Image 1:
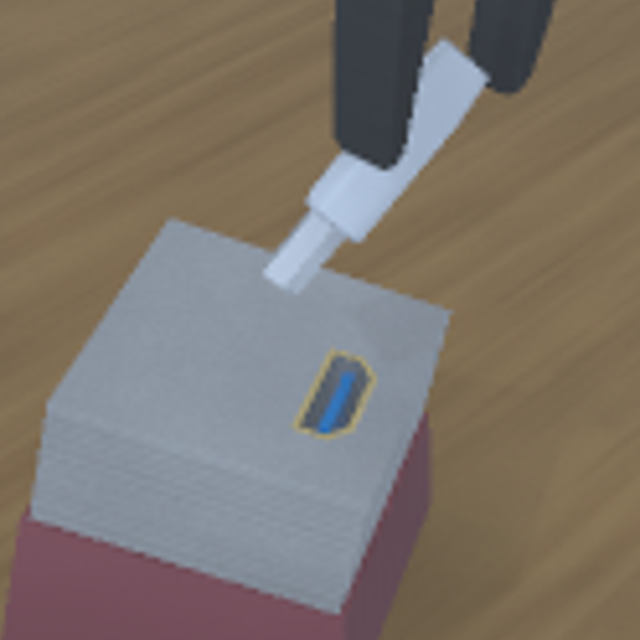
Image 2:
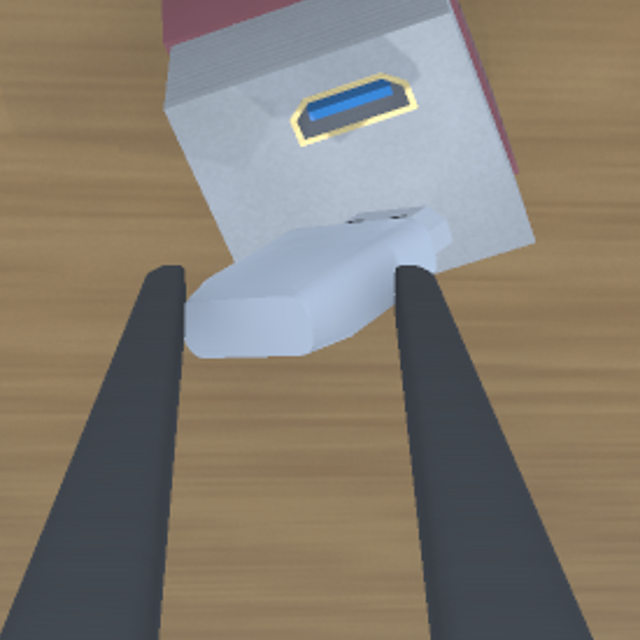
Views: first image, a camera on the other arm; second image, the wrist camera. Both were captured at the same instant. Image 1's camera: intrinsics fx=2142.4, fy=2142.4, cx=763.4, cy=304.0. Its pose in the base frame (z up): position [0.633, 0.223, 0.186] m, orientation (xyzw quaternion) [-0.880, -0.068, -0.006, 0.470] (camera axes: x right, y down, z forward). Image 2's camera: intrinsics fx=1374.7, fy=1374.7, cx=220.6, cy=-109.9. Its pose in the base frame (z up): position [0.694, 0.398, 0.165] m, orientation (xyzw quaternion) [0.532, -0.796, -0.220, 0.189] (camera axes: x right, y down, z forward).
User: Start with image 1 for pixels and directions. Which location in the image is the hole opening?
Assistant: (338,396)

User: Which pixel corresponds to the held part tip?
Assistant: (282,278)

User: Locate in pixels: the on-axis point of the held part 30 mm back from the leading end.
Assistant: (454,70)

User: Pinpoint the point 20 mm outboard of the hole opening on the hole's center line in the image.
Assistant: (373,260)

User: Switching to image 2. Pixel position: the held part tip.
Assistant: (398,226)

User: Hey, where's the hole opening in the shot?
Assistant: (350,106)

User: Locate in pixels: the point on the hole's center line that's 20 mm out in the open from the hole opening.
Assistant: (362,194)

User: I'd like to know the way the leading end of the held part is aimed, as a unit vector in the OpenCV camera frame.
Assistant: [0.60, -0.13, 0.79]

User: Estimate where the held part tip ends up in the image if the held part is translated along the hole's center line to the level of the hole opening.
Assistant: (387,158)

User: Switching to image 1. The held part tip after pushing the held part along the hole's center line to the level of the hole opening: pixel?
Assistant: (258,380)

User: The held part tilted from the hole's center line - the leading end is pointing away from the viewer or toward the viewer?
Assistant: Toward

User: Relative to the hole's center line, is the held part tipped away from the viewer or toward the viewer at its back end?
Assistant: Away
